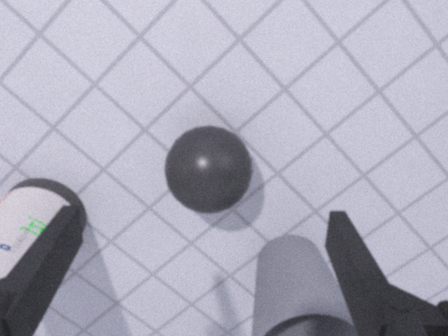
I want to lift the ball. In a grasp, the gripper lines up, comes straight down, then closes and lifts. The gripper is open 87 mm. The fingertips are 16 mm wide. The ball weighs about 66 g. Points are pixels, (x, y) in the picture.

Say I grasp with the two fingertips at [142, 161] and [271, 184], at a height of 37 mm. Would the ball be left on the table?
No
